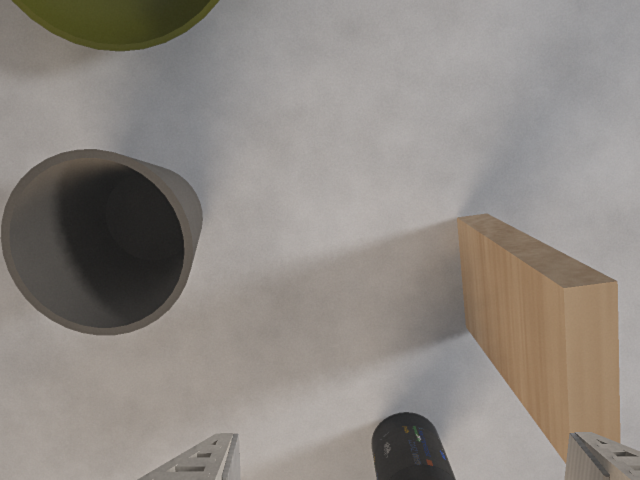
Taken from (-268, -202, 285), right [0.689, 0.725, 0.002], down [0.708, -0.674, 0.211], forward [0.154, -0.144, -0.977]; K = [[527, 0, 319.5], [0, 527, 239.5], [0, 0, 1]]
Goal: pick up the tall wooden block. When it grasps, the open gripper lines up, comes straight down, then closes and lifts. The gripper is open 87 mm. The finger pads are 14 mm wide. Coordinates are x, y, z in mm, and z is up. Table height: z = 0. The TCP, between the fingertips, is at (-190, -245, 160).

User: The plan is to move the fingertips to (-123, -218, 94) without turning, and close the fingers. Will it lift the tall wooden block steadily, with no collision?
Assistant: Yes.

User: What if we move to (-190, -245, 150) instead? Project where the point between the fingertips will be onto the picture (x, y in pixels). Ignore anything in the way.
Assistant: (397, 435)

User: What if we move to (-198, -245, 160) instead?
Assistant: (382, 437)

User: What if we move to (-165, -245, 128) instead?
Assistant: (436, 447)
